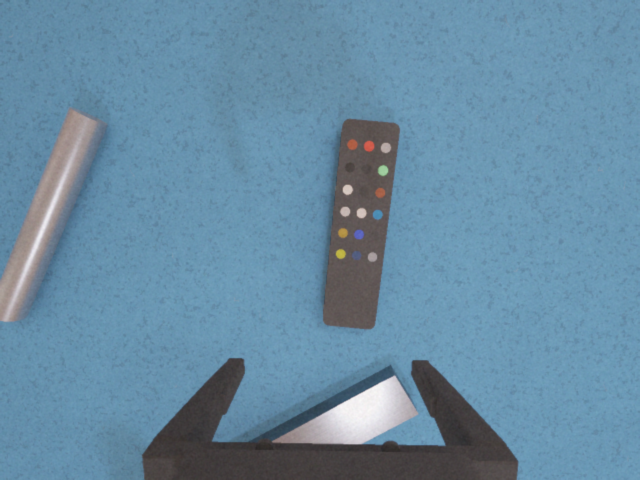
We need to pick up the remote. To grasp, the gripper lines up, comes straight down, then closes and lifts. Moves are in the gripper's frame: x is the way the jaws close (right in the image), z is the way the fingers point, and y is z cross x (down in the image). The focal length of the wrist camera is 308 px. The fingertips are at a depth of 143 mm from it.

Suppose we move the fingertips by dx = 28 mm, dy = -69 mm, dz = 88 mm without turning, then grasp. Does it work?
No

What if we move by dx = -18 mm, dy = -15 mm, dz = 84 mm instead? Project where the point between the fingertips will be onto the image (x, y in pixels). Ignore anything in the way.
(303, 284)

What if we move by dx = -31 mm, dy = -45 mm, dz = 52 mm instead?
(277, 251)

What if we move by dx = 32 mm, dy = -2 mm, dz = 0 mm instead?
(397, 364)

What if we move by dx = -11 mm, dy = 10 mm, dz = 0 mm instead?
(304, 386)
